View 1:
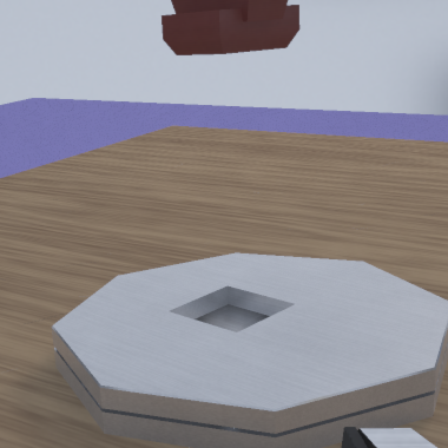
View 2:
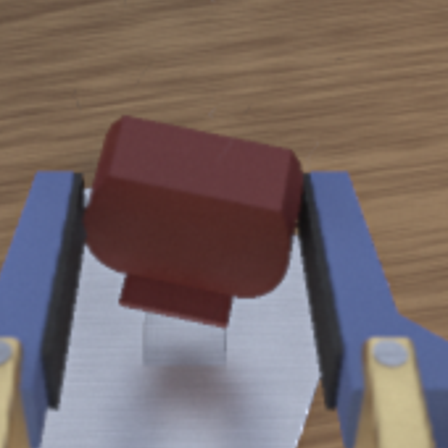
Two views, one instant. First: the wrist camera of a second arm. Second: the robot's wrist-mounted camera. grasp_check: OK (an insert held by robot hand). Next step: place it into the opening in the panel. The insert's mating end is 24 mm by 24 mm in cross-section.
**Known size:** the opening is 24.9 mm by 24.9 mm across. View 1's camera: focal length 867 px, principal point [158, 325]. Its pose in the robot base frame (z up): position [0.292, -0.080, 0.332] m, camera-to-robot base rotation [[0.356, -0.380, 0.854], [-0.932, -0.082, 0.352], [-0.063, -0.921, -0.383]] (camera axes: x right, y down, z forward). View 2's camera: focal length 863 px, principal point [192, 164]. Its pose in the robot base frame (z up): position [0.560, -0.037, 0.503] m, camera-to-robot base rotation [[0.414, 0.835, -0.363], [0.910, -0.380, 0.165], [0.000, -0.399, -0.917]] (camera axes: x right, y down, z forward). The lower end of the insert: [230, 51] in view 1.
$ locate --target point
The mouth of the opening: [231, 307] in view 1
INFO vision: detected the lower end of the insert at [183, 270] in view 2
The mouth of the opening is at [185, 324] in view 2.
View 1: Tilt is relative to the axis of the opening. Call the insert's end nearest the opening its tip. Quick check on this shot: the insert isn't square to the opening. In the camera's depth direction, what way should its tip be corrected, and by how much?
Away from the camera, 4°
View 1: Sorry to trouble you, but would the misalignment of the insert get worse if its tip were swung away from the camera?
No
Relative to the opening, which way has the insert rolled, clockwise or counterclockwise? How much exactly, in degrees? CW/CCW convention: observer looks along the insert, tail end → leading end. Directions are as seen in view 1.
11° clockwise
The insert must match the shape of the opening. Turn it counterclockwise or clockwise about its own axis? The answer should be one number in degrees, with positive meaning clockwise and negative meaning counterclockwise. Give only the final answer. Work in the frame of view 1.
-11
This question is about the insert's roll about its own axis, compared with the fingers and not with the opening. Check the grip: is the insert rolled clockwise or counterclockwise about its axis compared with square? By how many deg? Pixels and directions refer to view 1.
12° clockwise
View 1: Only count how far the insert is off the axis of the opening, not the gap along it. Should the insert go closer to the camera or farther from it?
Closer
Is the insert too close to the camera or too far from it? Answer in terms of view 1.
Too far
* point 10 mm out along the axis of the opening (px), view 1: [230, 273]
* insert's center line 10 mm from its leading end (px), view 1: [229, 9]
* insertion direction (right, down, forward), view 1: [0.06, 0.92, 0.38]
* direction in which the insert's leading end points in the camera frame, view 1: [0.07, 0.94, 0.32]
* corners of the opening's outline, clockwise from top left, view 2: [145, 284], [225, 284], [226, 365], [143, 365]
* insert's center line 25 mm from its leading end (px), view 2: [188, 240]
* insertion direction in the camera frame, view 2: [0.00, 0.40, 0.92]
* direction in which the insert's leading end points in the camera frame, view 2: [-0.05, 0.36, 0.93]
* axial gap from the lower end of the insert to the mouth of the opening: 67 mm
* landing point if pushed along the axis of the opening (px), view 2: [185, 333]
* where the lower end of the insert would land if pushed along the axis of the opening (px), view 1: [238, 304]
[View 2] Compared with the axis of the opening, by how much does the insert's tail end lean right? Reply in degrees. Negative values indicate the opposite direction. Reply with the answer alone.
3
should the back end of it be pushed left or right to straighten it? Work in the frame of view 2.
left
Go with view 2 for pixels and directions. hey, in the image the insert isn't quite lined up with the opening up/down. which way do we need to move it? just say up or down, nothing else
up
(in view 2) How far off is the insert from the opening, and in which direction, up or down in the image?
3 mm down
